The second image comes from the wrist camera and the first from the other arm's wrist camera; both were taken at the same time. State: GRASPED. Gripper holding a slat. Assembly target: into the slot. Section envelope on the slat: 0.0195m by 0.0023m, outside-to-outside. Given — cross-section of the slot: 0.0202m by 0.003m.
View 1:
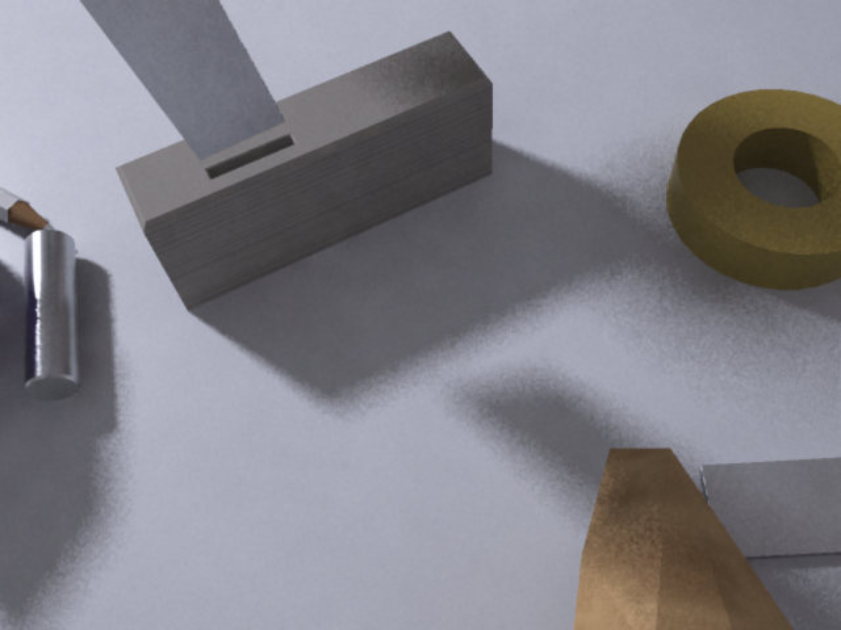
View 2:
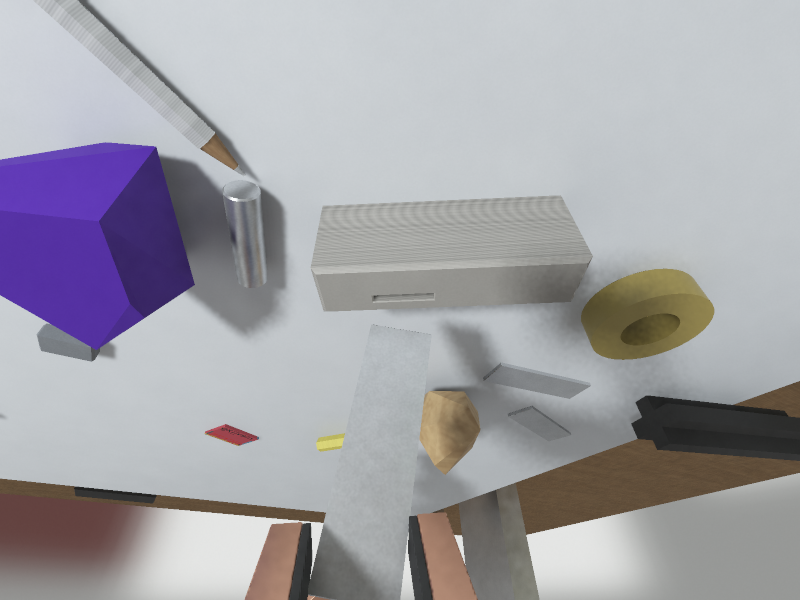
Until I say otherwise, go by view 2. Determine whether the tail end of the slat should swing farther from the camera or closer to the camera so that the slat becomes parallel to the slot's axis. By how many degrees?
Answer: closer, 3.0 deg

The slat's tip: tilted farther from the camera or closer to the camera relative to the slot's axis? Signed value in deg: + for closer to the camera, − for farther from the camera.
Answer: 3.0

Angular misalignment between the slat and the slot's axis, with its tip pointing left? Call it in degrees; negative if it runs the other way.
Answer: -9.9

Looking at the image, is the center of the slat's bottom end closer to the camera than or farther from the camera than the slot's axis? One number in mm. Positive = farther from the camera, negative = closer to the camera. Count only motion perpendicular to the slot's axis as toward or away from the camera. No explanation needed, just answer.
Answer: 4

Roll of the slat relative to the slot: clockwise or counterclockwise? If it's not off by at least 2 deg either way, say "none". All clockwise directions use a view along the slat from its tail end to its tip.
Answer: clockwise

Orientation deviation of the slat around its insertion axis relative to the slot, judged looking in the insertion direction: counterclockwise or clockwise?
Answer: clockwise

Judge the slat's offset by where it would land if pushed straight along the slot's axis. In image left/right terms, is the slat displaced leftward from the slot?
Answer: Yes

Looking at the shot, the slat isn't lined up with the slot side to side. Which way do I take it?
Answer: Right
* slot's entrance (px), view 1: [251, 156]
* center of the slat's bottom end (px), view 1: [241, 137]
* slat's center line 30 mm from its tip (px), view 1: [177, 39]
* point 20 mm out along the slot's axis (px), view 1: [228, 89]
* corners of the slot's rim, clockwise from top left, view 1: [206, 169], [290, 134], [295, 143], [211, 178]
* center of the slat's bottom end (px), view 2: [401, 330]
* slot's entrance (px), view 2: [403, 297]
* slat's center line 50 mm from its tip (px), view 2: [370, 504]
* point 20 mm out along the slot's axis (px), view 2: [405, 348]
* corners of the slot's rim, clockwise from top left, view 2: [372, 296], [434, 293], [434, 299], [373, 302]
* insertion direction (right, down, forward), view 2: [-0.02, -0.76, 0.65]
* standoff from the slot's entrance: 10 mm
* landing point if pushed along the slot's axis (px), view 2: [400, 306]
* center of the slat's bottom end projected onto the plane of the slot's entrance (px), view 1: [253, 170]

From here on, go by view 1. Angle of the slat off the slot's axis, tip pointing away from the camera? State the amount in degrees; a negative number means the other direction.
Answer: 4.1

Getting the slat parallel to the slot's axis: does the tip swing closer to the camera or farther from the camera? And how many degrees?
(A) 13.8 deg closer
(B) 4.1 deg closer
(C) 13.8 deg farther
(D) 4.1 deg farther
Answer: B
